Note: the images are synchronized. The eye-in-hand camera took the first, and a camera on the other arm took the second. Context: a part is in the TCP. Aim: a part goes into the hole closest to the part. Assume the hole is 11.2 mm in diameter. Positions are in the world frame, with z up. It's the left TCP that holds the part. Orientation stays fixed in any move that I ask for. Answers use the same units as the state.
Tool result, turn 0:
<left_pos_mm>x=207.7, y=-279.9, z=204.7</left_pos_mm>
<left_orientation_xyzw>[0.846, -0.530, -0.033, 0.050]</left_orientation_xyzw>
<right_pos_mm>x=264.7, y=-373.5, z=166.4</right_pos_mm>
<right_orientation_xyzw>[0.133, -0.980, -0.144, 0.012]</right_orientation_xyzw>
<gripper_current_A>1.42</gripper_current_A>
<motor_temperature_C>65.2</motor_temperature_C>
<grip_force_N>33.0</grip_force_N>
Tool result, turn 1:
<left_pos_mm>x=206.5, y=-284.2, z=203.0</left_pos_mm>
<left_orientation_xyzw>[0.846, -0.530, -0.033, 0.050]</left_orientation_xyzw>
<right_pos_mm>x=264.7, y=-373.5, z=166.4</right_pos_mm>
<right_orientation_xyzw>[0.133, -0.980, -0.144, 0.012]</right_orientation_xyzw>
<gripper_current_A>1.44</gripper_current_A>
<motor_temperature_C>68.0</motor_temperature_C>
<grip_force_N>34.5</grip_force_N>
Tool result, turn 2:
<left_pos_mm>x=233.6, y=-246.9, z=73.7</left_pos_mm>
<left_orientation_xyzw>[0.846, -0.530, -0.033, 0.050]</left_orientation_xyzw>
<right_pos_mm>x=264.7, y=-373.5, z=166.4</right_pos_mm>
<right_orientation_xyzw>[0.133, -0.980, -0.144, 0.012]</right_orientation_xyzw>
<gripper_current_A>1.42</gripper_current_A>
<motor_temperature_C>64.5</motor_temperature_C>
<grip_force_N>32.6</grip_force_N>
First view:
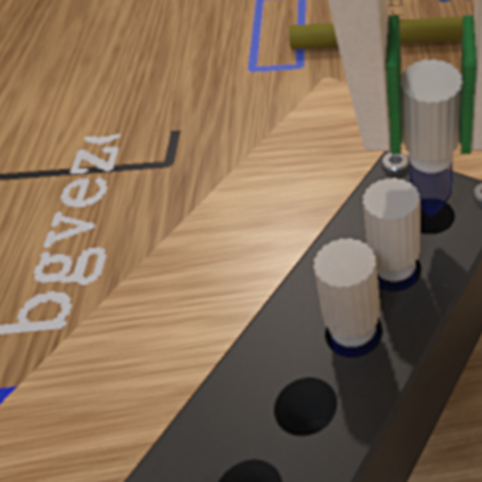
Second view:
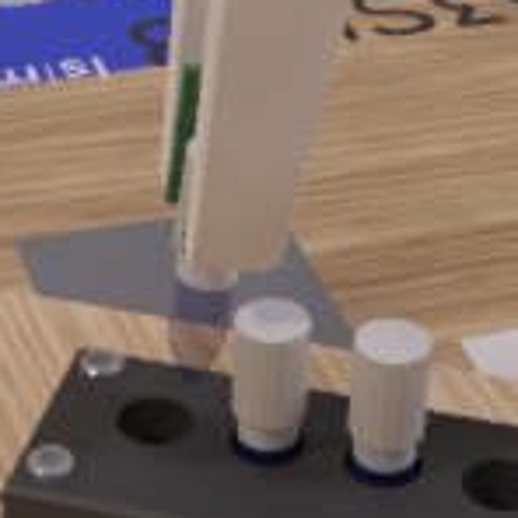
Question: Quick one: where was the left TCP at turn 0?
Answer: x=207.7, y=-279.9, z=204.7
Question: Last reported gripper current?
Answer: 1.42 A
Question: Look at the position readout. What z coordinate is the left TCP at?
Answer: 73.7 mm
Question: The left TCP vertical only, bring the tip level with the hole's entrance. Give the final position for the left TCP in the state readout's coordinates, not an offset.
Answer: x=233.6, y=-246.9, z=67.1
